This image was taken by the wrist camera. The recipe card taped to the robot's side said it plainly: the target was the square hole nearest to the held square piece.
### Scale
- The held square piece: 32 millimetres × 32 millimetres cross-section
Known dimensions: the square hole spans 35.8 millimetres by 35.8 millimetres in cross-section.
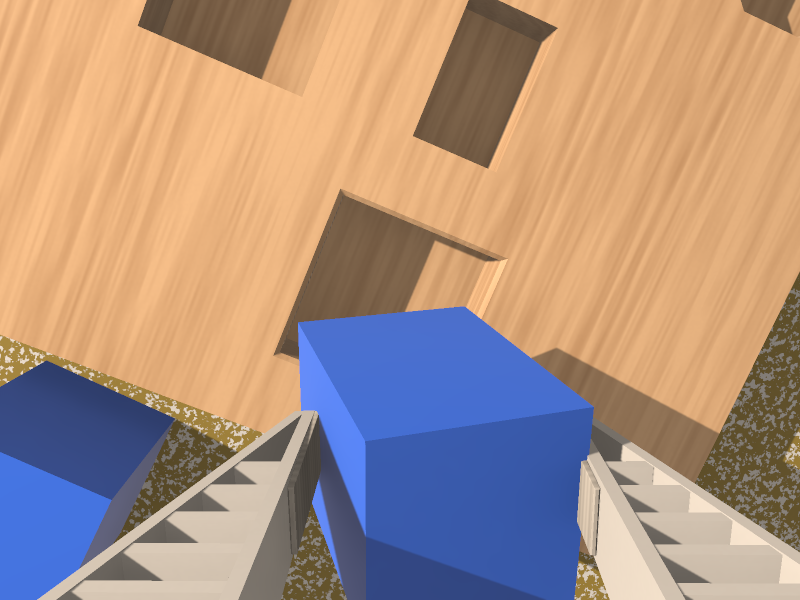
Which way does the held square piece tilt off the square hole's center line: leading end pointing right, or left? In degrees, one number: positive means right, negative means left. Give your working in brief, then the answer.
Leading end at (383, 393)
30 mm back along its center line: (440, 473)
If it were straight, that would be at (390, 450)
The difference has a component of 50.8 px right
At about 6.58 px/mm, that's 50.8 / 6.58 = 7.7 mm
Its rear end leans asin(7.7 / 30) = 15° that way, so its leading end points left
Answer: -15
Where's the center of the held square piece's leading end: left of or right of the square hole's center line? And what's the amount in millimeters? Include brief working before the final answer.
Leading end at (383, 393), square hole at (390, 307)
Gap along the axis ≈ 16.8 mm
Pushed straight in, it lands at (381, 370)
Its miss has a component of 9.2 px left
Scale that way ≈ 4.72 px/mm
Offset = 9.2 / 4.72 = 1.9 mm
Answer: Left, 1.9 mm
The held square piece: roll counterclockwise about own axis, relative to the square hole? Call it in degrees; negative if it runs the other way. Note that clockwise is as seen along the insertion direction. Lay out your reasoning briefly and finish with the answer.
Across its leading end, its midline runs from (300, 404) to (461, 383)
Matched to the square hole, that would run from (307, 370) to (454, 413)
So it's rolled about 24° counterclockwise
Answer: 24
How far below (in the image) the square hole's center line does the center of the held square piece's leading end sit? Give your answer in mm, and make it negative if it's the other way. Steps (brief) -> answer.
Leading end at (383, 393), square hole at (390, 307)
Gap along the axis ≈ 16.8 mm
Pushed straight in, it lands at (381, 370)
Its miss has a component of 63.1 px down in the image
Scale that way ≈ 4.62 px/mm
Offset = 63.1 / 4.62 = 13.7 mm
Answer: 13.7
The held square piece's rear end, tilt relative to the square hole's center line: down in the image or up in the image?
Down
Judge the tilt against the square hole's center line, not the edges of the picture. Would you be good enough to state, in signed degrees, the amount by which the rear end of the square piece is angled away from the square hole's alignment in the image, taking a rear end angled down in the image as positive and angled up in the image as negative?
+8°
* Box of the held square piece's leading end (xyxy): [297, 306, 464, 480]
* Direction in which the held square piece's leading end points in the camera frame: [-0.31, -0.30, 0.90]
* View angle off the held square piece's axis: 30°
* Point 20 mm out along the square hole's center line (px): (394, 325)
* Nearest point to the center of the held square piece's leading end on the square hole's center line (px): (394, 322)
